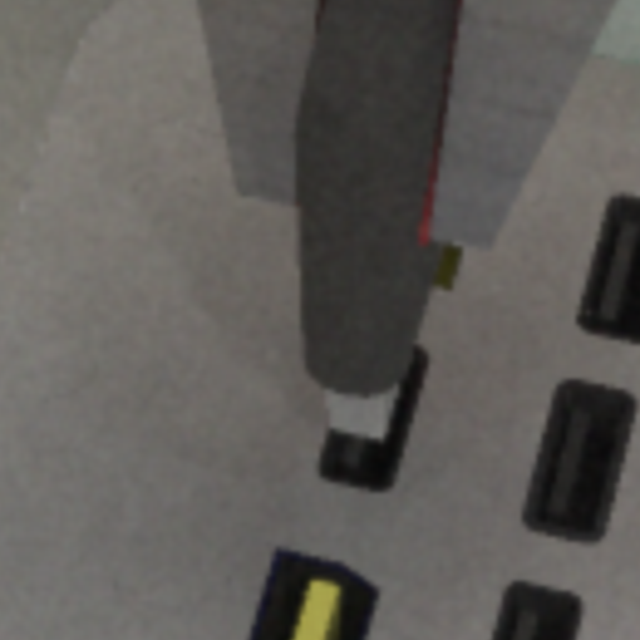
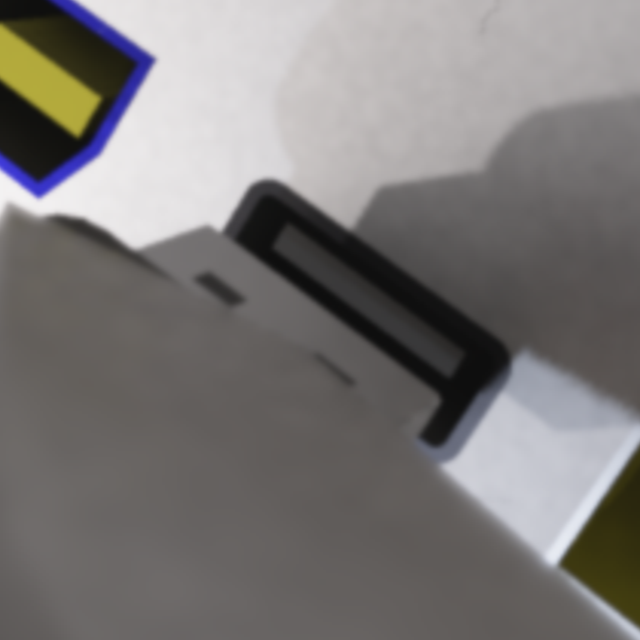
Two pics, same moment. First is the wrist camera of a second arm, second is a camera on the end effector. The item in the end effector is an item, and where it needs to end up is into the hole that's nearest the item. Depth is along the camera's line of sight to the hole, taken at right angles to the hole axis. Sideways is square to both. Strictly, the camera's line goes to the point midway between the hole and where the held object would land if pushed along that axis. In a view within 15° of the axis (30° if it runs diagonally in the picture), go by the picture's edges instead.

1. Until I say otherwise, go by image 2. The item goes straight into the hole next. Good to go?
Yes. It's lined up and straight, so guide it straight in.
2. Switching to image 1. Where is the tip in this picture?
(374, 370)
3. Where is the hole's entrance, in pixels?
(373, 412)
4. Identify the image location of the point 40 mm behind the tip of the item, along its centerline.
(377, 86)
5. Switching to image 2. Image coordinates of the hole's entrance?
(350, 318)
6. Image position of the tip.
(295, 349)
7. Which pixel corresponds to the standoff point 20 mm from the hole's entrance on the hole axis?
(172, 413)
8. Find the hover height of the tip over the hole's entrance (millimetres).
7 mm
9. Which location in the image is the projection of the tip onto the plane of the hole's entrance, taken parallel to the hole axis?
(351, 319)
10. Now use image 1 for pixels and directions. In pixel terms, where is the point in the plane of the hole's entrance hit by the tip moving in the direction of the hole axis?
(374, 412)
